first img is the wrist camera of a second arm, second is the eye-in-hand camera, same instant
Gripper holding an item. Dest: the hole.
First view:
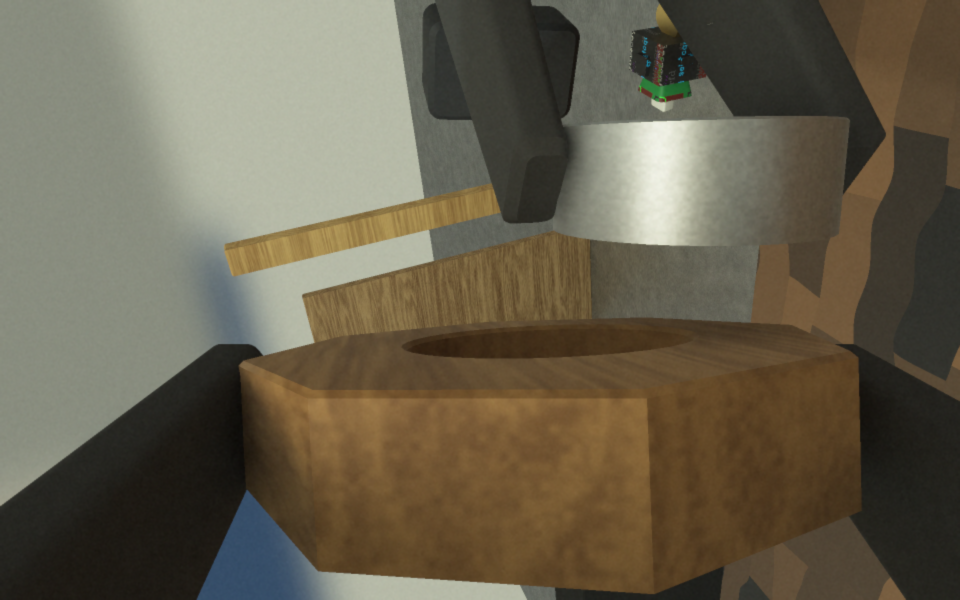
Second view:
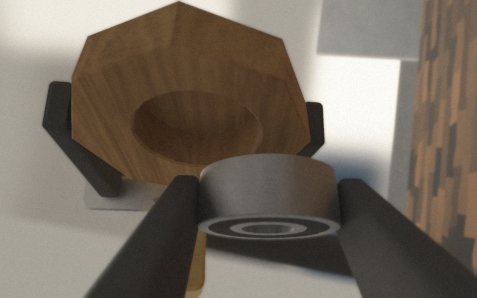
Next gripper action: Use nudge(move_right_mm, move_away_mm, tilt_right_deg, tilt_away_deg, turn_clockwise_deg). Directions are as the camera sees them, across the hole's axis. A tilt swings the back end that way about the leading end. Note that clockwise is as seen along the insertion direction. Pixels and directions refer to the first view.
nudge(-19.6, -6.6, -4, 9, 0)
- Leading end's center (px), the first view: [687, 227]
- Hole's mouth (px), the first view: [546, 338]
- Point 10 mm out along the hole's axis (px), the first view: [543, 265]
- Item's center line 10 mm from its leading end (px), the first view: [691, 154]
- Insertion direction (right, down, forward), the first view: [0.05, 1.00, 0.05]
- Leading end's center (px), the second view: [267, 178]
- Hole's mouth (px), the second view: [197, 135]
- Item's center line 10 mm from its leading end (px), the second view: [267, 214]
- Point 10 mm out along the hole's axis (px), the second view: [194, 163]
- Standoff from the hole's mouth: 14.2 mm
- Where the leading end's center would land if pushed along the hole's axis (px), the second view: [265, 137]
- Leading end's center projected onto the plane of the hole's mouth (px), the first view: [691, 329]

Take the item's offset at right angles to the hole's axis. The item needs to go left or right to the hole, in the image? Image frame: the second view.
Left
